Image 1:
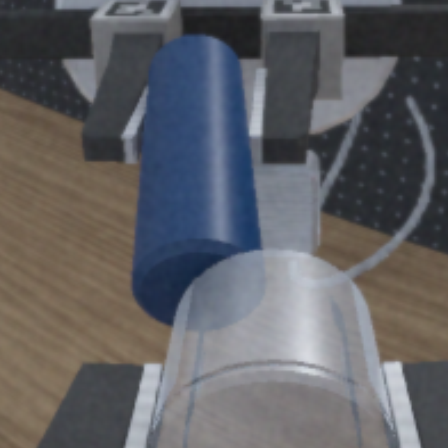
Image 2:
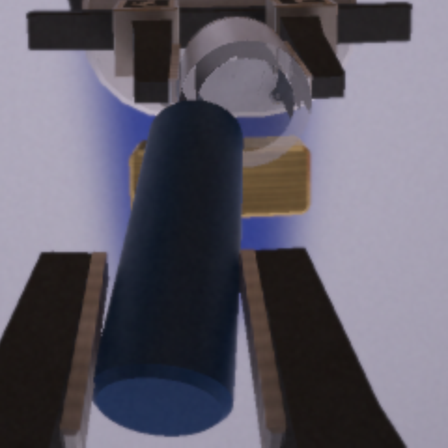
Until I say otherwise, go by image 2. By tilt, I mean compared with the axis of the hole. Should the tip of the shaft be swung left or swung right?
It should be swung left.
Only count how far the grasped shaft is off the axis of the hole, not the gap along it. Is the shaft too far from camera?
Yes
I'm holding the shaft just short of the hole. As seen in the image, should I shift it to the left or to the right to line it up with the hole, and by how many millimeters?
To the right, 10 mm
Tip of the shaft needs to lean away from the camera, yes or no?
Yes
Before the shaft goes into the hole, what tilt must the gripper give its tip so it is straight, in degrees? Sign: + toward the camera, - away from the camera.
-14.6°
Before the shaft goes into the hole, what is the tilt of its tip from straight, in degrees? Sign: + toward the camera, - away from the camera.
+14.6°
